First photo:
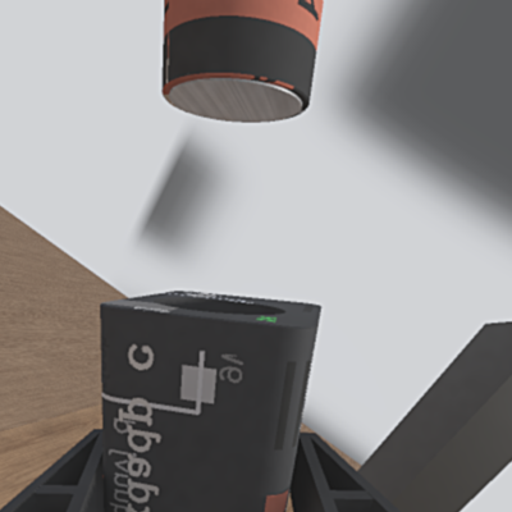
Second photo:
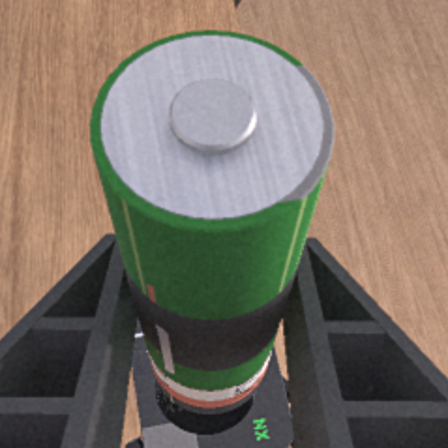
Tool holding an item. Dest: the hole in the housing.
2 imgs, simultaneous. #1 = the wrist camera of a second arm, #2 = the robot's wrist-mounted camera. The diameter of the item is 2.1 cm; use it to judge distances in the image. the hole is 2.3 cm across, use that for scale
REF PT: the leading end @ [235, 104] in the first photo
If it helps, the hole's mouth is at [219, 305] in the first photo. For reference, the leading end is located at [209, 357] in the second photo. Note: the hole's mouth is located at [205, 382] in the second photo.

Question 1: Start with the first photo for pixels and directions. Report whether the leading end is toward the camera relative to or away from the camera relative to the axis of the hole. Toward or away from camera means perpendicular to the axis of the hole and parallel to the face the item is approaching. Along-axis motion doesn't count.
Toward

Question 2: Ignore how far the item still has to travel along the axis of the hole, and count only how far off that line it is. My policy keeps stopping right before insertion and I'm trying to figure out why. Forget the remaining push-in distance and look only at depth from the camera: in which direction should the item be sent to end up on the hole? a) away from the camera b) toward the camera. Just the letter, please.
a

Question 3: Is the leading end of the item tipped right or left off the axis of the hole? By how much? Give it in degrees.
0°
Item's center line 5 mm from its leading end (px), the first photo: [238, 59]
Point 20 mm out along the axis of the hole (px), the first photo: [231, 169]
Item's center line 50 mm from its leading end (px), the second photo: [211, 229]
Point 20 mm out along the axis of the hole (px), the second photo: [205, 356]
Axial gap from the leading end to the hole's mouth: 27.6 mm
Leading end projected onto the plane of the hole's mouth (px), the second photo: [208, 393]
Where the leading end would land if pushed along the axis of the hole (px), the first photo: [218, 306]

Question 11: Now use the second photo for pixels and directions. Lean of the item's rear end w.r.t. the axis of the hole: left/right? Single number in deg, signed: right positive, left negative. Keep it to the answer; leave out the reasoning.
0

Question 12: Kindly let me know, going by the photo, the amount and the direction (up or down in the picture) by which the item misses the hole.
Down, 2.3 mm
